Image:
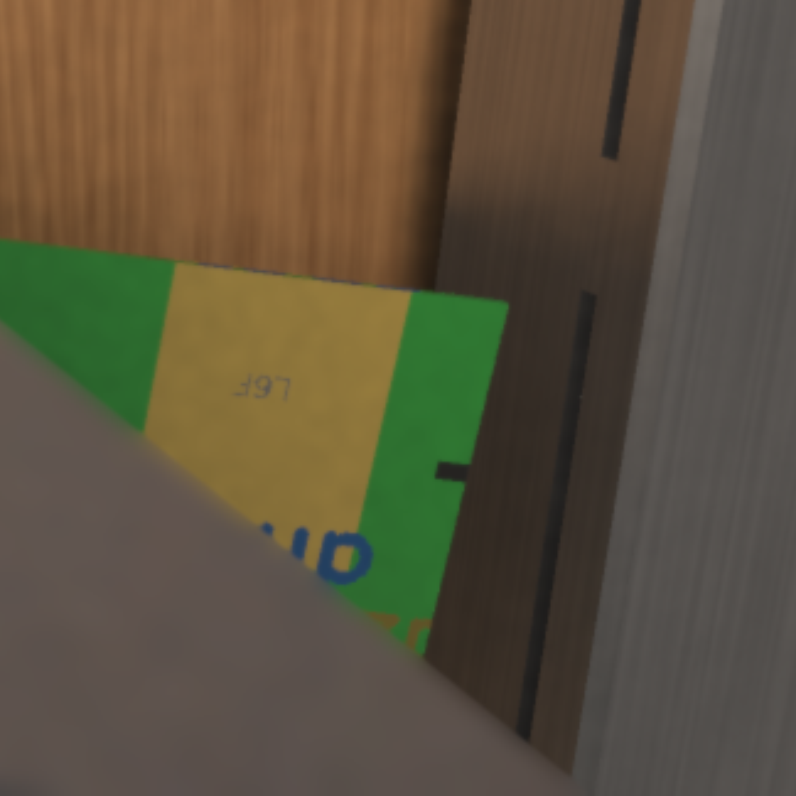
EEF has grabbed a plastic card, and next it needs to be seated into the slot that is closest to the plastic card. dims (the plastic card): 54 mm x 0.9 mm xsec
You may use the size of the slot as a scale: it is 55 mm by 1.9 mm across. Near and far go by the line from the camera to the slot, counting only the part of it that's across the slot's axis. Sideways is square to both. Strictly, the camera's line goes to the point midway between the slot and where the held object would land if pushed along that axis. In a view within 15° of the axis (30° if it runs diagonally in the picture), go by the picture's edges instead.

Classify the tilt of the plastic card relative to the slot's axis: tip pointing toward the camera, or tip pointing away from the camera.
toward
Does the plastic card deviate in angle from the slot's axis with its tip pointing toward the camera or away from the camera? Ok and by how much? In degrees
toward, 5°
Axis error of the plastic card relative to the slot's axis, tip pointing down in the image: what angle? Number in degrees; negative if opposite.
9
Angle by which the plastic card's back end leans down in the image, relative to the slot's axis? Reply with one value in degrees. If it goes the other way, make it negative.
-9
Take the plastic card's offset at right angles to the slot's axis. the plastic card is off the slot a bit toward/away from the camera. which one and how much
toward, 1 mm
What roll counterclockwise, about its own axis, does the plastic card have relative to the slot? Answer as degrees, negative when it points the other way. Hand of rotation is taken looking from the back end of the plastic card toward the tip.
-1
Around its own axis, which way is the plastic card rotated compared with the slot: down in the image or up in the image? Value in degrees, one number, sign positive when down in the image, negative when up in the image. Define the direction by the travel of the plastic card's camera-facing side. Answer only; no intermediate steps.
1
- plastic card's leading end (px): (438, 587)
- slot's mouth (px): (545, 580)
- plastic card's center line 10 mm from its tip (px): (328, 574)
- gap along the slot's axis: 11 mm
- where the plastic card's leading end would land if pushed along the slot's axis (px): (552, 581)
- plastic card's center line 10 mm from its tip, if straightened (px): (334, 593)
